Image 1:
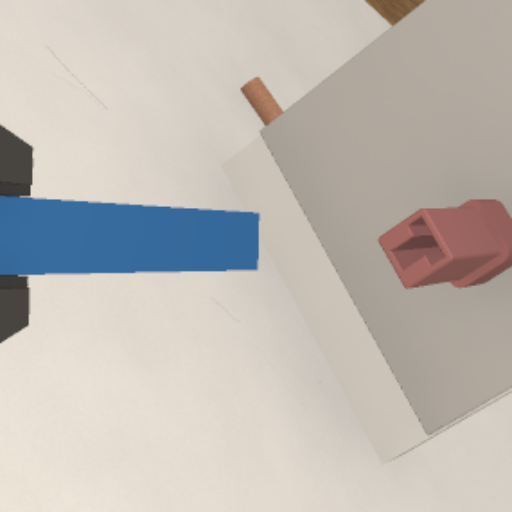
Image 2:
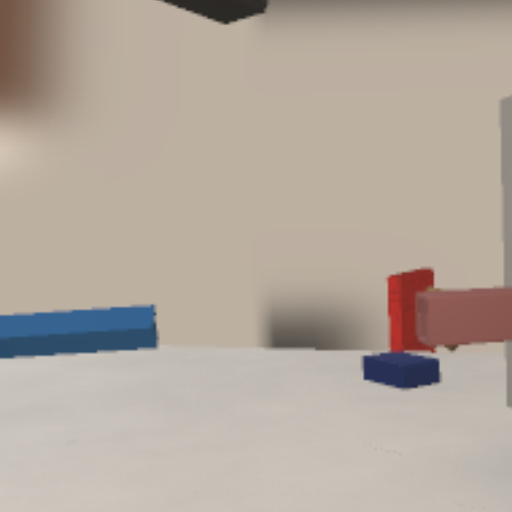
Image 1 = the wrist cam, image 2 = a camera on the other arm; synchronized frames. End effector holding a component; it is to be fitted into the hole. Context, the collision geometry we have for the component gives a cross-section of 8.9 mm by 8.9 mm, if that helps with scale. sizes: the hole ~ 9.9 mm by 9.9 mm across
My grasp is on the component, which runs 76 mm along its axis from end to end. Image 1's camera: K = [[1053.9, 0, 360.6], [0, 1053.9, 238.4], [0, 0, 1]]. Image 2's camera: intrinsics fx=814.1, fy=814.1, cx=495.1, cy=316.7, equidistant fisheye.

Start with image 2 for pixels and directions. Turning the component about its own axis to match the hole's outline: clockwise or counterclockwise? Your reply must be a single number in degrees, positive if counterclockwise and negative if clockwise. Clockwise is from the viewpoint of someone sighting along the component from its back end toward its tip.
33

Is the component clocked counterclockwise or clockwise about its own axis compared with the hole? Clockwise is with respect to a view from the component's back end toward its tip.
Clockwise

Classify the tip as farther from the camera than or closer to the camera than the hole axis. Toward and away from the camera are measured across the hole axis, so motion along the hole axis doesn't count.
Farther

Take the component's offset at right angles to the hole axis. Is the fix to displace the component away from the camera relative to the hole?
No

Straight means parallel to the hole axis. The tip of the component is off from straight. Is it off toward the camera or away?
toward

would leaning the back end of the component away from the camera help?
no
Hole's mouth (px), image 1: (414, 248)
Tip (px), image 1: (235, 240)
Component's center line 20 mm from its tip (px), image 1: (151, 239)
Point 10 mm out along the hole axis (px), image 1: (394, 250)
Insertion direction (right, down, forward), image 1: [0.45, -0.03, 0.89]
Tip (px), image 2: (155, 330)
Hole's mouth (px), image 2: (422, 319)
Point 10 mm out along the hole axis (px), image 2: (384, 321)
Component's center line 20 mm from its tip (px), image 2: (79, 335)
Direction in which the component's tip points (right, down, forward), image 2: [0.96, -0.06, 0.29]
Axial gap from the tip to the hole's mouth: 68.1 mm
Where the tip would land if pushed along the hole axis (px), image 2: (418, 312)
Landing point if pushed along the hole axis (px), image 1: (411, 231)

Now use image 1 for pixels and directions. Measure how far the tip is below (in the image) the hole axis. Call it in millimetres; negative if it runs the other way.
-3.8

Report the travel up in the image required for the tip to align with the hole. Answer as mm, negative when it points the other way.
-3.8
